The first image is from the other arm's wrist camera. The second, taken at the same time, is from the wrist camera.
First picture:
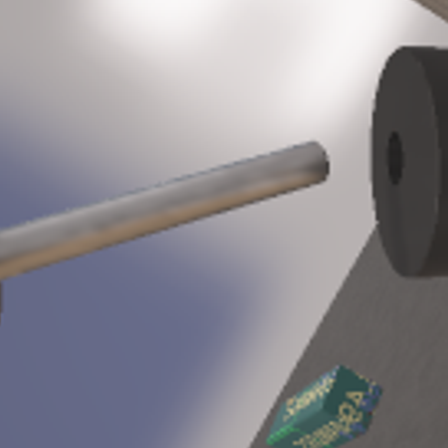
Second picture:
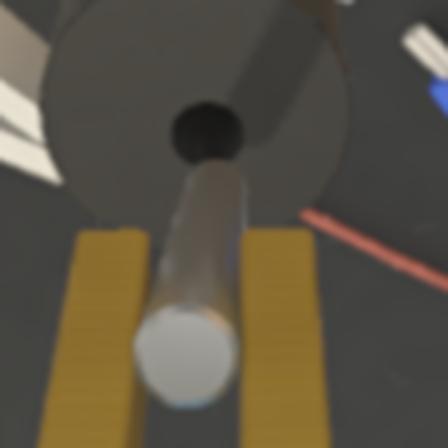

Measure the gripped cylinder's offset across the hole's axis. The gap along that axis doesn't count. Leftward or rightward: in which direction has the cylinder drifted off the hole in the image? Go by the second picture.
Rightward

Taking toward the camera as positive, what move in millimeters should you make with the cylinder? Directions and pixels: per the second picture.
0.8 mm

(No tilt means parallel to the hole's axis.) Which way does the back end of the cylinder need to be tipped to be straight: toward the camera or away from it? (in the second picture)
The back end needs to be tipped away from the camera.

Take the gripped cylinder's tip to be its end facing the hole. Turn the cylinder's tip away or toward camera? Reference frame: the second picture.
toward
